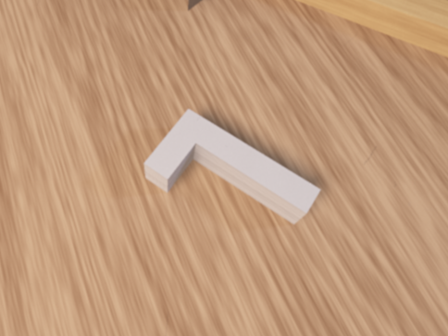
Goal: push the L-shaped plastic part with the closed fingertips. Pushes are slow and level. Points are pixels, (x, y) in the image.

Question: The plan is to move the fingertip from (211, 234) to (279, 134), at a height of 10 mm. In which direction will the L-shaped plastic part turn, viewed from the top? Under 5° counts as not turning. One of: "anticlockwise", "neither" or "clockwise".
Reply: anticlockwise
